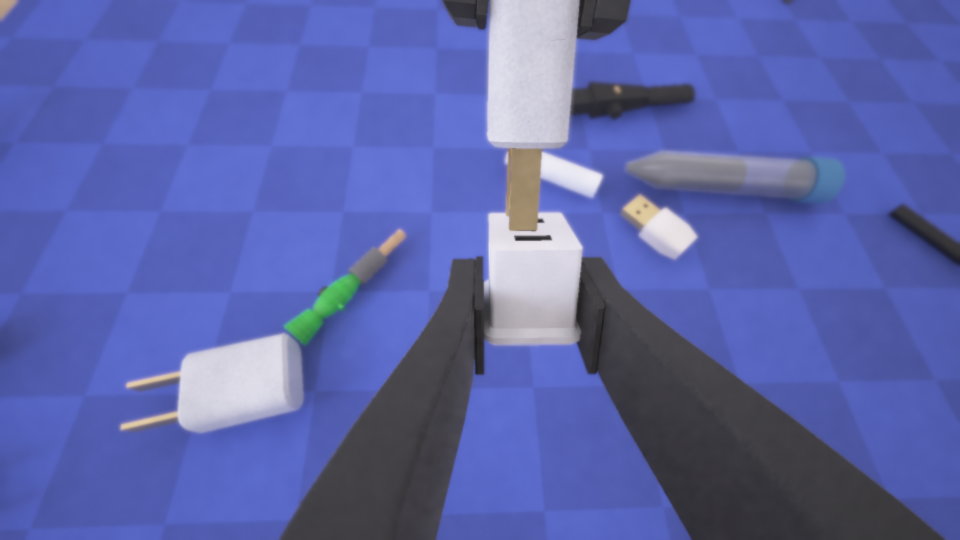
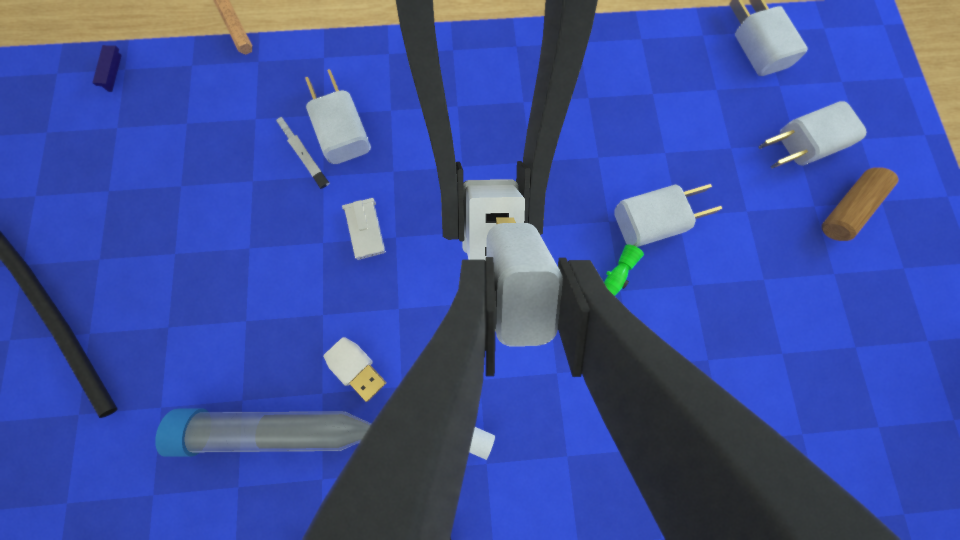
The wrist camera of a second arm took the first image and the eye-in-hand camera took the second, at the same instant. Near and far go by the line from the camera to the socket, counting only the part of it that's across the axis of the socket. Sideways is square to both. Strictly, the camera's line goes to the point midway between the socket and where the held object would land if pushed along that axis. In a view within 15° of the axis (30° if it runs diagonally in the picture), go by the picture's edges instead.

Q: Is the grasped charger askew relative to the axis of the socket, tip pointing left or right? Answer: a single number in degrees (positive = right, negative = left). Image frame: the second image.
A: 2
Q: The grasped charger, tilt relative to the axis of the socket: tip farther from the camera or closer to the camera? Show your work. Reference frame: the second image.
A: If it were straight, the grasped charger would be seen about 21° from end-on
It's seen about 23° from end-on
Its back end leans 23 - 21 = 2° farther from the camera, so its tip points closer to the camera
Answer: Closer
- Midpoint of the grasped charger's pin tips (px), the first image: [520, 223]
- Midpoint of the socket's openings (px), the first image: [530, 229]
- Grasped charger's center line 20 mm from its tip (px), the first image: [524, 135]
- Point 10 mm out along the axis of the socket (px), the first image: [531, 187]
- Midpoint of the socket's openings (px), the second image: [496, 234]
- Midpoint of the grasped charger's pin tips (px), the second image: [503, 236]
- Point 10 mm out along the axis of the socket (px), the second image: [500, 244]
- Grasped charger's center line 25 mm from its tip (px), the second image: [514, 266]
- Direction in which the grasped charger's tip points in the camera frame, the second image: [-0.07, -0.44, 0.89]
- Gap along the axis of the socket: 1.5 mm
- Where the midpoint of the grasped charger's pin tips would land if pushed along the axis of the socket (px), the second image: [503, 234]
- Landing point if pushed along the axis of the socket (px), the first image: [520, 229]
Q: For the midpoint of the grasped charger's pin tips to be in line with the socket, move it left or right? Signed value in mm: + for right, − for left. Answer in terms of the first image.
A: 2.4
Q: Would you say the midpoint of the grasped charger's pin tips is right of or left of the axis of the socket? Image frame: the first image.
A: Left
